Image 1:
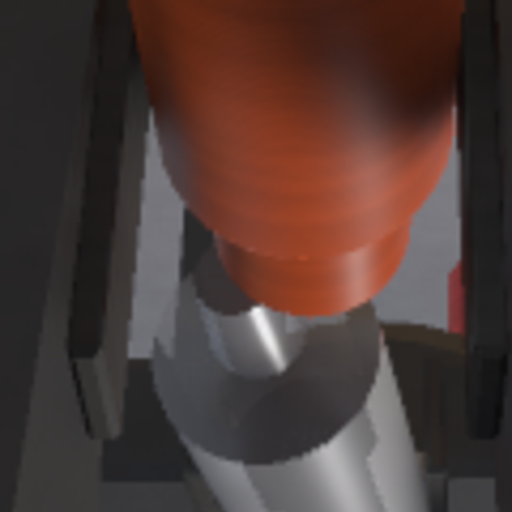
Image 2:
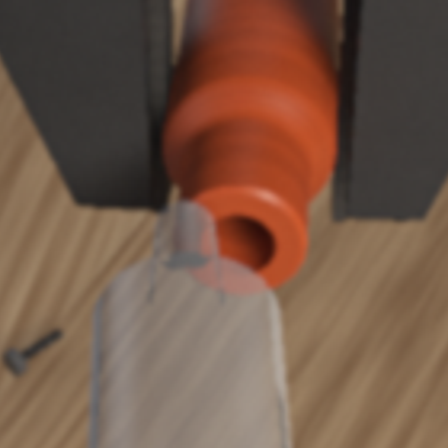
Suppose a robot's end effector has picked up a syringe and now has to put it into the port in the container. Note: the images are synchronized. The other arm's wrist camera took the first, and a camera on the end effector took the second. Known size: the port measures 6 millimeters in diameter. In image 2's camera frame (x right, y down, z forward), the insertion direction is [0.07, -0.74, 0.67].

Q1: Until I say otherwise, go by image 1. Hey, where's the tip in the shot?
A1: (234, 276)
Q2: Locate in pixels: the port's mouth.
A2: (312, 226)
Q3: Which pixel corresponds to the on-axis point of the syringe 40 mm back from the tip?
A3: (325, 488)
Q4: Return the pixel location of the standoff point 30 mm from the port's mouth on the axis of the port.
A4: (324, 412)
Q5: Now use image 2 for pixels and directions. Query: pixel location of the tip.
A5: (184, 224)
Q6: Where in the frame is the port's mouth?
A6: (239, 245)
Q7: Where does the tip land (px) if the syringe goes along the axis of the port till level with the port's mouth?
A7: (185, 217)
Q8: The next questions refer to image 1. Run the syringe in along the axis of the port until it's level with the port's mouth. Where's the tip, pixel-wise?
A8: (233, 269)
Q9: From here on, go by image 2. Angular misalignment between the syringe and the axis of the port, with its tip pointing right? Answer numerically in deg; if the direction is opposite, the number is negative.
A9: -6
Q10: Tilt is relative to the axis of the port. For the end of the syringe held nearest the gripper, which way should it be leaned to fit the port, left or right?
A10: left
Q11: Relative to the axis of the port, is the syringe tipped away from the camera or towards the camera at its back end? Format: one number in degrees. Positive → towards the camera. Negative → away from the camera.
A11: -1
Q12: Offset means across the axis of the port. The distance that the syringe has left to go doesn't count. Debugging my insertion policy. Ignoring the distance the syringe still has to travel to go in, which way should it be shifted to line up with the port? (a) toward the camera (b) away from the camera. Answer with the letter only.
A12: b
